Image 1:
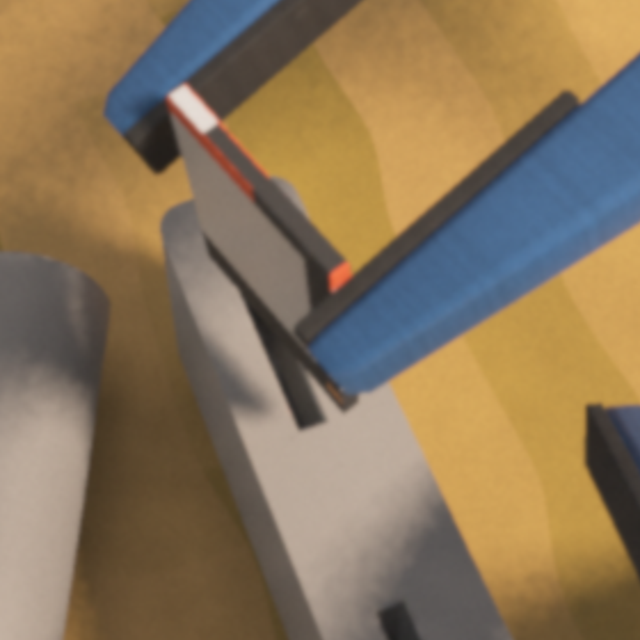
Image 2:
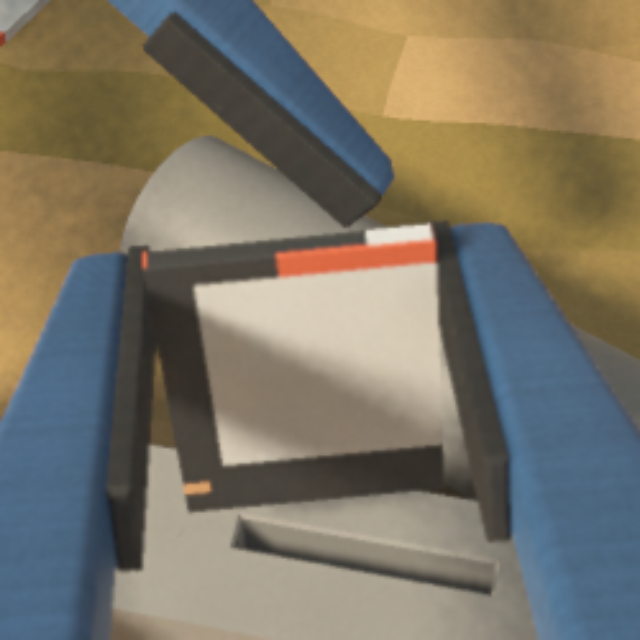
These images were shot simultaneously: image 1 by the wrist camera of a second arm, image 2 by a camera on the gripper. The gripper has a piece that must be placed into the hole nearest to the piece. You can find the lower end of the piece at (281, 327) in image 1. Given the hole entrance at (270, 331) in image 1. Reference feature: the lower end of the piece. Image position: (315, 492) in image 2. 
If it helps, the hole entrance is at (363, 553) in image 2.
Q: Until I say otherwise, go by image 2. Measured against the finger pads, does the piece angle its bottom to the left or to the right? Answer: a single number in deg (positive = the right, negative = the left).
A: 1
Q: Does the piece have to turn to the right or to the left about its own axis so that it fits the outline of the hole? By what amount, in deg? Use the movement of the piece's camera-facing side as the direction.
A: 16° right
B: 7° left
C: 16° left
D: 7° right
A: C
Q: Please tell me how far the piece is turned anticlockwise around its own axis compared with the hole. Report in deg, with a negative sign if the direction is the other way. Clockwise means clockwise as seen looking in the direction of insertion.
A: 16
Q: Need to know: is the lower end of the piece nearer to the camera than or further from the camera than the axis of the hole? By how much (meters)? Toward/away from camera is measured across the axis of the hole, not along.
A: further, 0.001 m
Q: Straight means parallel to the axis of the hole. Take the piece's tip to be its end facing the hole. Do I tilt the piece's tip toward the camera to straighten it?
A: No.
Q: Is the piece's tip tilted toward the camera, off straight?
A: Yes.
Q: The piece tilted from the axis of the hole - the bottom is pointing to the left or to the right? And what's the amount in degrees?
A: right, 1°
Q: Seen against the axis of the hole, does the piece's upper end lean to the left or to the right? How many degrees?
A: left, 1°
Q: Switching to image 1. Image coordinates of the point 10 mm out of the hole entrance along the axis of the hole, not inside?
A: (269, 287)
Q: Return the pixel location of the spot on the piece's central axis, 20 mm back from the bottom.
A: (265, 240)
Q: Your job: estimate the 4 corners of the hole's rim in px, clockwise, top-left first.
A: (221, 250), (245, 242), (324, 420), (298, 429)
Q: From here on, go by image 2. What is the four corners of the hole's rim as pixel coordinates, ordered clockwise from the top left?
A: (241, 516), (495, 562), (491, 592), (233, 545)
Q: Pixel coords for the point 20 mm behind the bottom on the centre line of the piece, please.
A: (299, 345)
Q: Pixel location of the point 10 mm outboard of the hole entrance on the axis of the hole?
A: (361, 496)
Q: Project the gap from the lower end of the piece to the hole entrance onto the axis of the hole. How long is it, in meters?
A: 0.009 m
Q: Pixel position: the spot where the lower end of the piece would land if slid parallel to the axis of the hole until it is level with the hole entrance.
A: (319, 542)
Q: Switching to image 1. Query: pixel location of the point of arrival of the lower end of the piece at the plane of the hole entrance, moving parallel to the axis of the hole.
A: (281, 364)
